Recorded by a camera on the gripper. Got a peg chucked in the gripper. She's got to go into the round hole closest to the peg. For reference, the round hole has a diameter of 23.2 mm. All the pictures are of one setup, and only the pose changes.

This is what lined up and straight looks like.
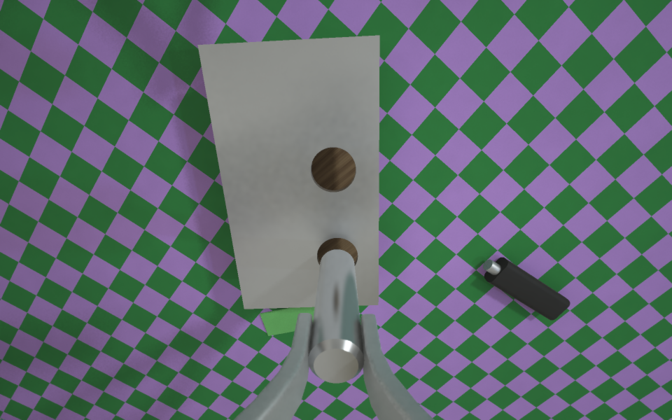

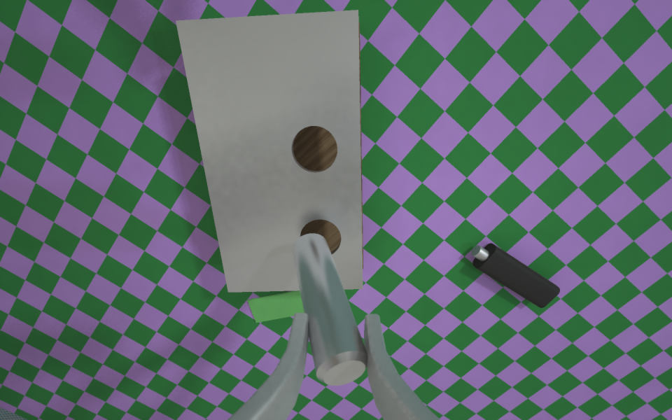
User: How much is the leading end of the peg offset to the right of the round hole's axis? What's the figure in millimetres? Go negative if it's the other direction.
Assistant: -5.2
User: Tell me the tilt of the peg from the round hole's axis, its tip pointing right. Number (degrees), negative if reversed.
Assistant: -19
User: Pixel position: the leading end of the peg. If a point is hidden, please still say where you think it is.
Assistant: [309, 245]
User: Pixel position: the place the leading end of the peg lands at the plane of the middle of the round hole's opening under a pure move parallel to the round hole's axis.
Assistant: [311, 235]
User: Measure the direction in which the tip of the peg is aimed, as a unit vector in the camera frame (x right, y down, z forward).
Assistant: [-0.25, -0.53, 0.81]

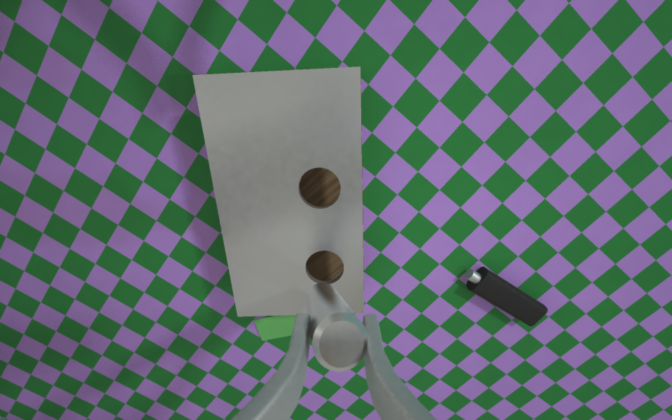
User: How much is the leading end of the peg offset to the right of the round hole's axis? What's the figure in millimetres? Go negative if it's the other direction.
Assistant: 0.0
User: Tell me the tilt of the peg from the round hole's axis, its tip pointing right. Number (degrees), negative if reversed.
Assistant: -7
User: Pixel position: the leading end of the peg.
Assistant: [321, 299]
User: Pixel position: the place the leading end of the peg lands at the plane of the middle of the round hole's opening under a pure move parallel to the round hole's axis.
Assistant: [323, 279]
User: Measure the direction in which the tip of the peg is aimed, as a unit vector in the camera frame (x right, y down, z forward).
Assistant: [-0.14, 0.10, 0.98]
